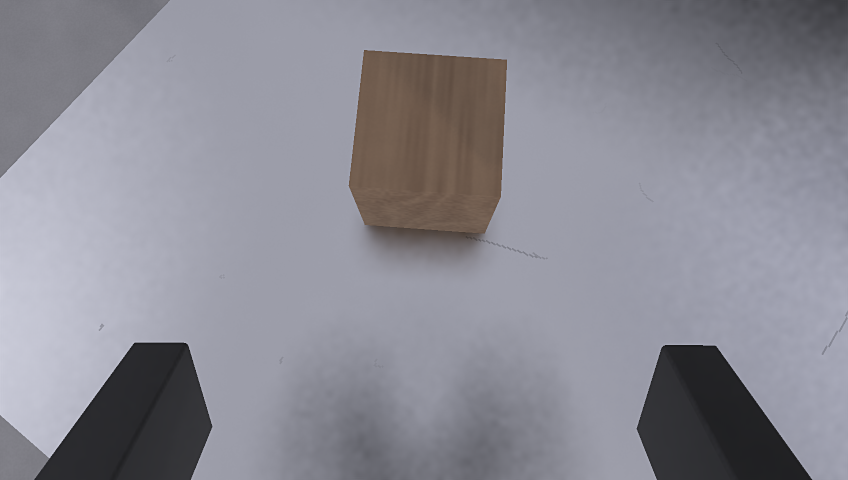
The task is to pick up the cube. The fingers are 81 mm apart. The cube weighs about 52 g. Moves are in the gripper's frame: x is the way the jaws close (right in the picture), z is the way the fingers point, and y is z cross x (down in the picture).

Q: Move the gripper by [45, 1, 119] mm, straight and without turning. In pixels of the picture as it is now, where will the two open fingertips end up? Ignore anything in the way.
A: [436, 145] and [658, 146]

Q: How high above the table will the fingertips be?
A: 8 mm

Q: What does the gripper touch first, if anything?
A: The cube

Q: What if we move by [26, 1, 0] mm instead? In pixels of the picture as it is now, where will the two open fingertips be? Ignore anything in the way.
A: [346, 392] and [792, 394]

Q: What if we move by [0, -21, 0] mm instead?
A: [173, 295] and [676, 297]

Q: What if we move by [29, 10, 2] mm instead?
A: [367, 415] and [785, 417]

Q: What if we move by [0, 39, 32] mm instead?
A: [273, 398] and [575, 400]

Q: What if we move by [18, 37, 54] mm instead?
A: [349, 340] and [620, 341]

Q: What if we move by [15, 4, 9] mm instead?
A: [295, 367] and [702, 369]

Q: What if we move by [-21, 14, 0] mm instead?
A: [109, 438] and [525, 440]
